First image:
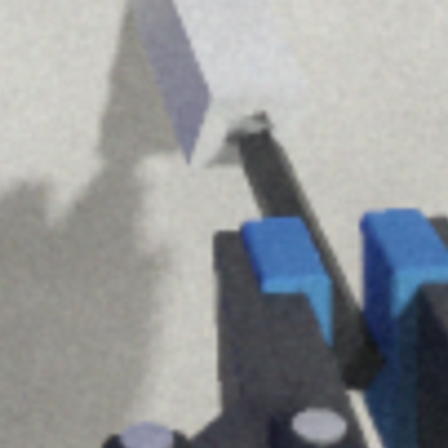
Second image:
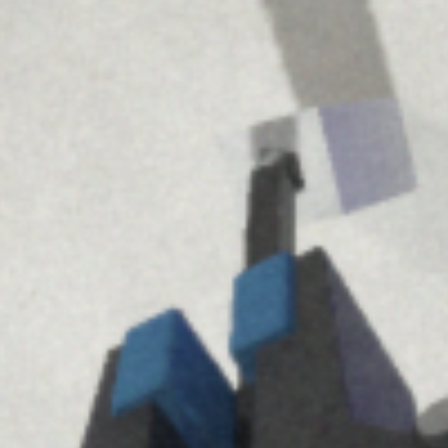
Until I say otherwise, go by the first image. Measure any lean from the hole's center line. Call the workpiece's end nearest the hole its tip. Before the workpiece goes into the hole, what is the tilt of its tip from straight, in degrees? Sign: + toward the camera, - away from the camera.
-28°
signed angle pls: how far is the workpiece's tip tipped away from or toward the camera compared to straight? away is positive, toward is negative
+28°
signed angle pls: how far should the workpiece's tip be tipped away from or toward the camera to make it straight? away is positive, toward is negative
-28°
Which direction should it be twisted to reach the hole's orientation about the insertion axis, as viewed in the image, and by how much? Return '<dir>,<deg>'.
clockwise,11
